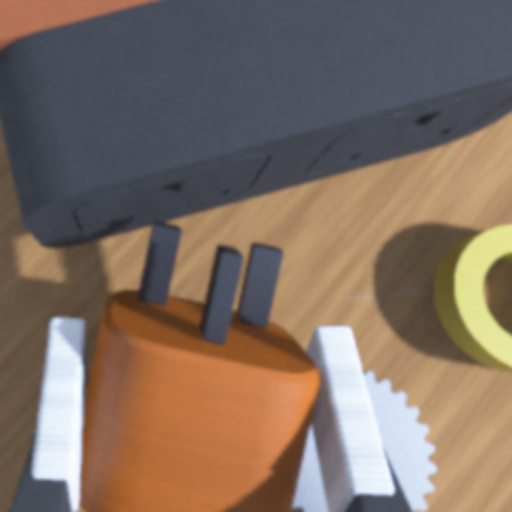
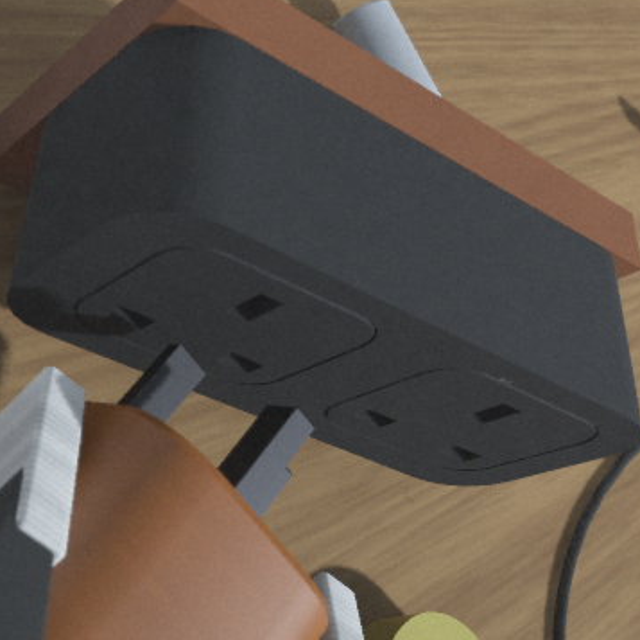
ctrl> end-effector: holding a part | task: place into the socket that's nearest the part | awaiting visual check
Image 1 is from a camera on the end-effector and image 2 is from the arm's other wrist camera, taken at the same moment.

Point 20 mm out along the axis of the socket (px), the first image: x=198, y=292
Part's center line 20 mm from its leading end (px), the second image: x=180, y=517
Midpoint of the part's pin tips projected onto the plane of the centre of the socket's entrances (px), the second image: x=268, y=337
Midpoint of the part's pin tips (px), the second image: x=264, y=411
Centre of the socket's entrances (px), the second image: x=223, y=323
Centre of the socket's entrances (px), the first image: x=169, y=198
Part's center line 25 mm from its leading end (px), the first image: x=198, y=362
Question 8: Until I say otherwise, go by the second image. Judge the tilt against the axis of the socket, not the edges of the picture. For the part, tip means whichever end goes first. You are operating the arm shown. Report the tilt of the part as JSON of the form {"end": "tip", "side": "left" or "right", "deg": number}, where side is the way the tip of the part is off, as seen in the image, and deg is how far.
{"end": "tip", "side": "right", "deg": 34}
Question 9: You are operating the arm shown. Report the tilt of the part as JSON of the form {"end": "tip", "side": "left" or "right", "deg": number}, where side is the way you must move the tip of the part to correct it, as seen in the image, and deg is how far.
{"end": "tip", "side": "left", "deg": 34}
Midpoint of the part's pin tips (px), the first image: x=224, y=242
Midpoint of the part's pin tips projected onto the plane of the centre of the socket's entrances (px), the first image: x=205, y=186
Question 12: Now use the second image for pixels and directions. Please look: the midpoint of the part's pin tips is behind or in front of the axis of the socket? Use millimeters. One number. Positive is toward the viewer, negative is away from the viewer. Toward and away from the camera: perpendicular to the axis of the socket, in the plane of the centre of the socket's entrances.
-3.6
